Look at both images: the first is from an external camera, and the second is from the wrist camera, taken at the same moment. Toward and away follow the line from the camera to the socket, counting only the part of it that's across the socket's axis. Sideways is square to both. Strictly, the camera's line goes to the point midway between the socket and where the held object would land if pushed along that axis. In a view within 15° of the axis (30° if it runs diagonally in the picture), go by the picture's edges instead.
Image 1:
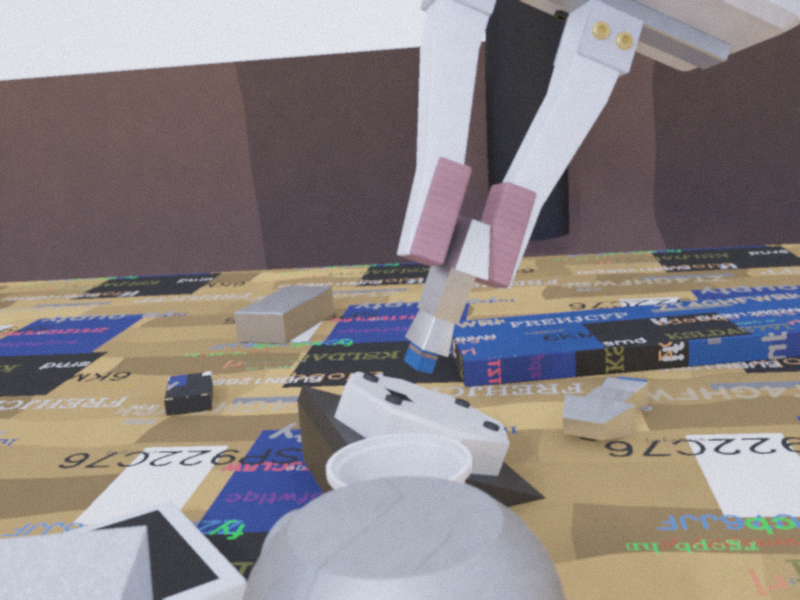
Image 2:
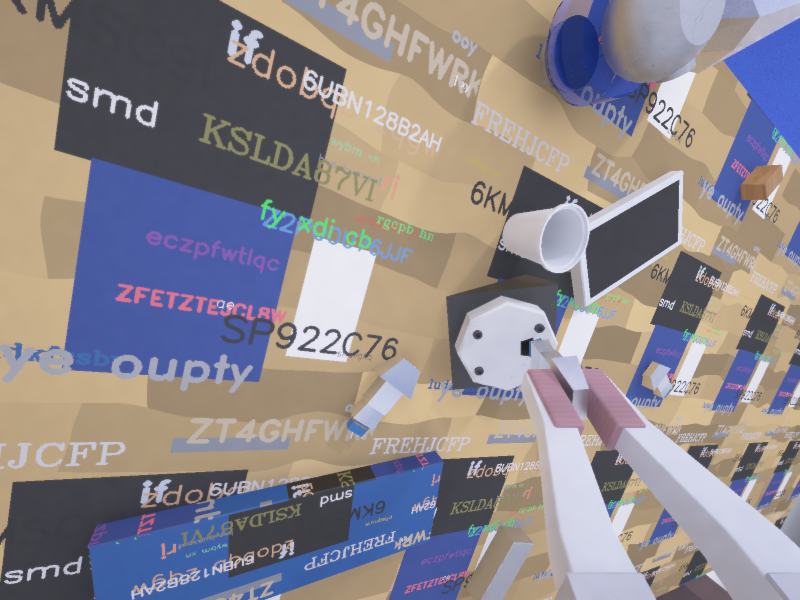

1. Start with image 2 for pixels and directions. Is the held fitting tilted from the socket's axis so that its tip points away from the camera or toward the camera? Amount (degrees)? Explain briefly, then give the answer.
If it were straight, the held fitting would be seen about 35° from end-on
It's seen about 35° from end-on
Its back end leans 35 - 35 = 0°
Final answer: 0°
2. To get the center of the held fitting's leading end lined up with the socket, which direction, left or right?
Left
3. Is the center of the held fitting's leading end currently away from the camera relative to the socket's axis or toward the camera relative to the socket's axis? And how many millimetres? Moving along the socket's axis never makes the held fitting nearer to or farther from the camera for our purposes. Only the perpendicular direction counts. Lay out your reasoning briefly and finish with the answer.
Image 2: tip at (534, 347), socket at (526, 347)
Image 1: tip at (418, 367), socket at (399, 395)
Let g be the gap along the axis, d the offset away from image 2's camera, and s the offset to the right in image 2
s ≈ 3.2 mm
In image 2 it looks 1.9 mm out along the axis: 0.56 g + 0.83 d - 0.01 s = 1.9
In image 1 it looks 9.6 mm out along the axis: 0.98 g + 0.1 d - 0.15 s = 9.6
Solving: g = 10.8 mm, d = -5.0 mm
Final answer: 5.0 mm toward
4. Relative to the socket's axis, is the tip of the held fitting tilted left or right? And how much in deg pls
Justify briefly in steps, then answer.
Tip at (534, 347)
30 mm back along its center line: (560, 380)
If it were straight, that would be at (560, 380)
The difference has a component of 0.0 px right
At about 2.41 px/mm, that's 0.0 / 2.41 = 0.0 mm
Its back end leans asin(0.0 / 30) = 0° that way
Final answer: 0°
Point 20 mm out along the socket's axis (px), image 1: (421, 333)
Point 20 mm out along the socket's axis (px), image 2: (541, 367)
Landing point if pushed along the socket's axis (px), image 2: (526, 338)
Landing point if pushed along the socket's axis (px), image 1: (406, 401)
